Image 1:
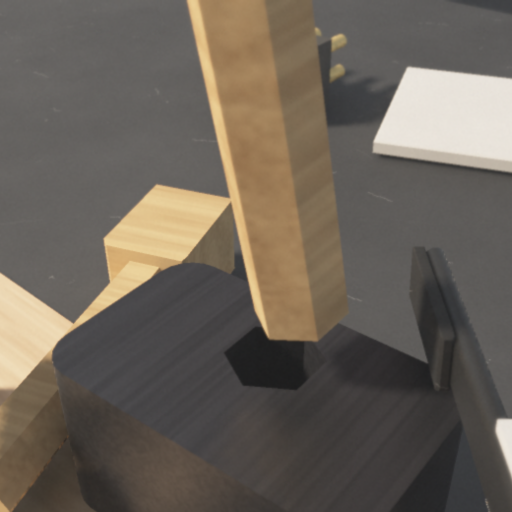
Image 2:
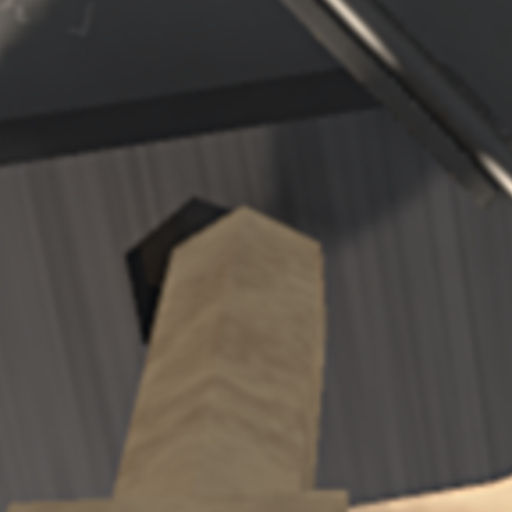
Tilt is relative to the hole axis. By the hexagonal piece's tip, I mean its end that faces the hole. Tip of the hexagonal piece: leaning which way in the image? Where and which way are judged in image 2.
Right

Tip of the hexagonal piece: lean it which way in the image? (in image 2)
Left

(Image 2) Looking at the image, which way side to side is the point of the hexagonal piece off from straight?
Right

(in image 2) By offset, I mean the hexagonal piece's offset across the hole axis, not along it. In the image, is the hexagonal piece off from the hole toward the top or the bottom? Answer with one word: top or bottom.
top

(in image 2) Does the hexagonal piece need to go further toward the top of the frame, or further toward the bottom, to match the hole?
Further toward the bottom

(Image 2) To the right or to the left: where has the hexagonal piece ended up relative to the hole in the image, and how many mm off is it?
To the right, 3.8 mm

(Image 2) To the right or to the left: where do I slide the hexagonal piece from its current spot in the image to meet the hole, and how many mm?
To the left, 3.8 mm

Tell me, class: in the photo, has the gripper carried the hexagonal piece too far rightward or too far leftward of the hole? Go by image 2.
It has carried it too far rightward.

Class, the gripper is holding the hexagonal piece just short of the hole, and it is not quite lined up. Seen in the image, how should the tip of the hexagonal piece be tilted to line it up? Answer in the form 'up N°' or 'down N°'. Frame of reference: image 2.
down 8°

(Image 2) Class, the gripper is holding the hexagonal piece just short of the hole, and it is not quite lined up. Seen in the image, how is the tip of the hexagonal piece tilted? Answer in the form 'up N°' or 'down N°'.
up 8°

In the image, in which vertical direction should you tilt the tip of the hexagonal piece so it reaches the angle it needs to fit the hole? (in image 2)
Down

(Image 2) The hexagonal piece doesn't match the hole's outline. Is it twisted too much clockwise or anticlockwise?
clockwise

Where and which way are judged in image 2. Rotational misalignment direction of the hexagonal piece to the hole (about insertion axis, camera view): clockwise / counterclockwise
clockwise
